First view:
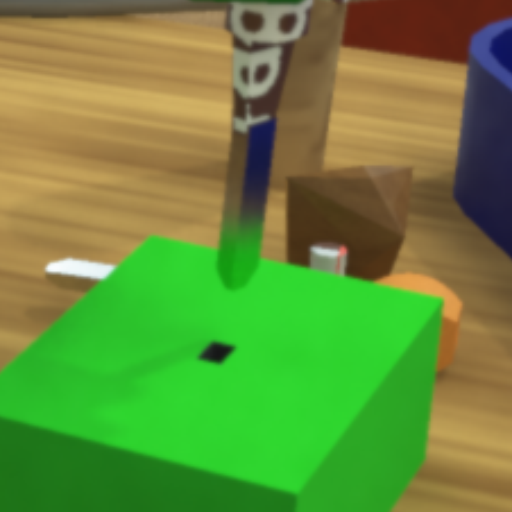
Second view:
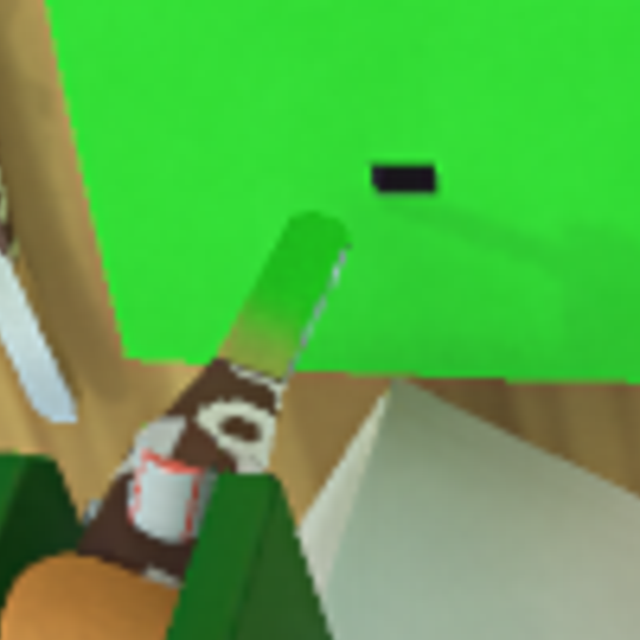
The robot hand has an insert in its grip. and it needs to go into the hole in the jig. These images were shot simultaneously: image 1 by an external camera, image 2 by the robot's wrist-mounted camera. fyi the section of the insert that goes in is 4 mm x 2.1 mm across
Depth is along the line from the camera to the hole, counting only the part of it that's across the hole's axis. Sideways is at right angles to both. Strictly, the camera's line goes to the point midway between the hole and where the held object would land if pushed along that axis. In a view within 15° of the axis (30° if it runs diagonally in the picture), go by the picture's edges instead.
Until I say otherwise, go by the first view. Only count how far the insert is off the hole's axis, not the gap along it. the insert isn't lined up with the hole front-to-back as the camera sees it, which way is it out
back, away from the camera
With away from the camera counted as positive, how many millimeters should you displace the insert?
-4 mm
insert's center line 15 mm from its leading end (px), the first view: (252, 142)
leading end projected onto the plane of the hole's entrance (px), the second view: (346, 177)
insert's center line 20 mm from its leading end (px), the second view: (232, 409)
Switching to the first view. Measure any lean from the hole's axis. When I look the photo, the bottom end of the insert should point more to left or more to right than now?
right
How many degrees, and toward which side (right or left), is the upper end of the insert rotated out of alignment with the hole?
2° to the right
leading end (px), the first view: (235, 287)
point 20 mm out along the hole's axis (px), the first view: (231, 158)
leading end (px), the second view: (326, 221)
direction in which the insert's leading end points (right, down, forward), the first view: [-0.06, 0.92, 0.39]
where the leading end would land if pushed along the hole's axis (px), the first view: (231, 336)
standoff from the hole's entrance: 5 mm
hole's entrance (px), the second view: (404, 179)
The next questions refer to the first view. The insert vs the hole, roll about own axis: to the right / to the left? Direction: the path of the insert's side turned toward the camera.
left
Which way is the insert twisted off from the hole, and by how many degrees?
Clockwise, 20°
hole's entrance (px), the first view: (216, 352)
